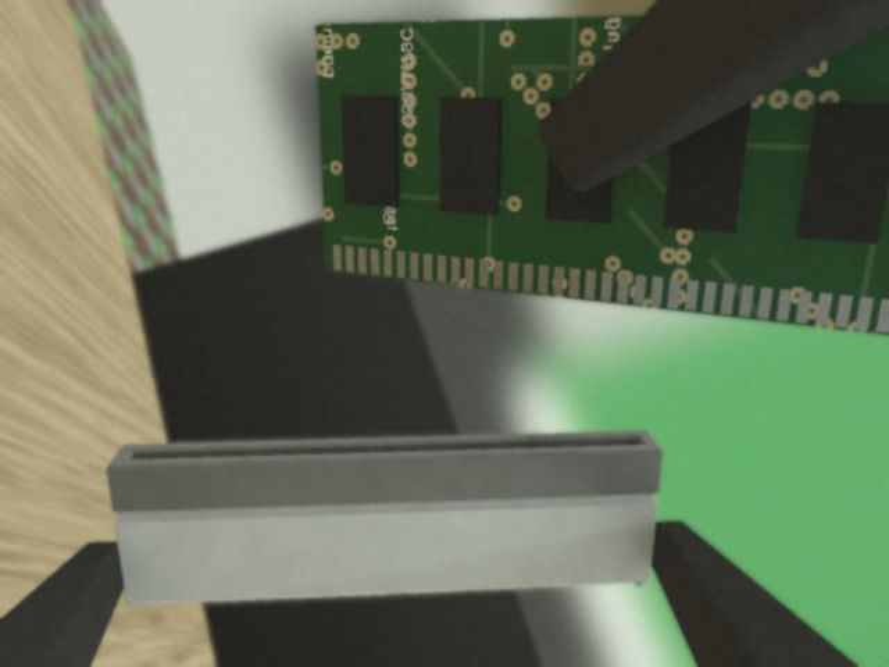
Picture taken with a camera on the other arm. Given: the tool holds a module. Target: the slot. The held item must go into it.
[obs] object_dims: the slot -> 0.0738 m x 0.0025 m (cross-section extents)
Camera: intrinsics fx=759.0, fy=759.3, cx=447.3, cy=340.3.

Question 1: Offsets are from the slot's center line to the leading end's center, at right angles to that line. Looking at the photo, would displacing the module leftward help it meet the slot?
Yes

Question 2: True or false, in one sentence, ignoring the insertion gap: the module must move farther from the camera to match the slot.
True, it must move farther from the camera.

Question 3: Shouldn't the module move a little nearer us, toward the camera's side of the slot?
No

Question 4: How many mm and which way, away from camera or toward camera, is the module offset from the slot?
6 mm toward the camera.
